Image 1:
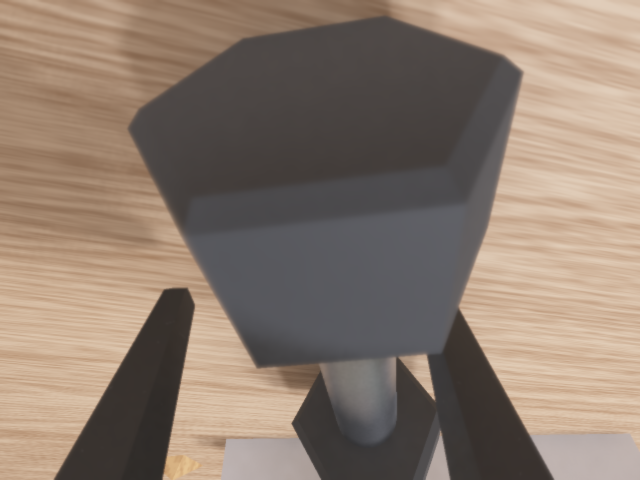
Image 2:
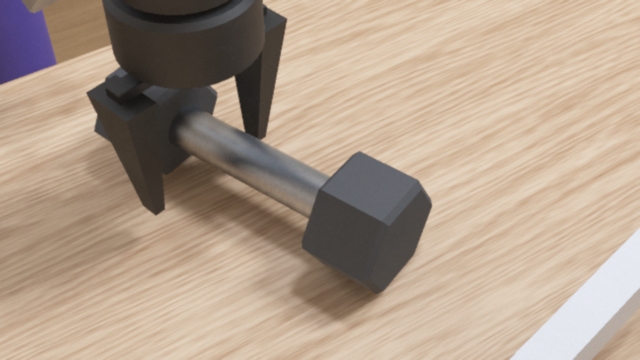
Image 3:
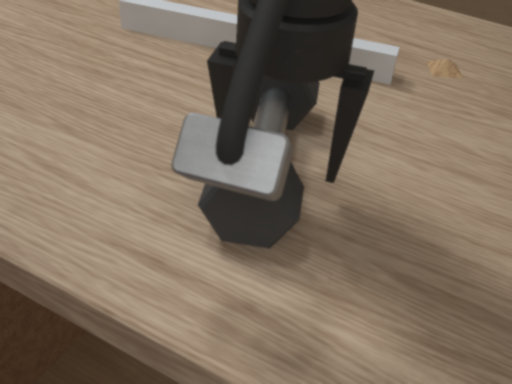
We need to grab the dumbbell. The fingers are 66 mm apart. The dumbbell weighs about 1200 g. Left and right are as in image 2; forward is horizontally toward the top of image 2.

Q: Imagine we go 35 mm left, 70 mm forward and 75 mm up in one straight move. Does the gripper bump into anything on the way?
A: No
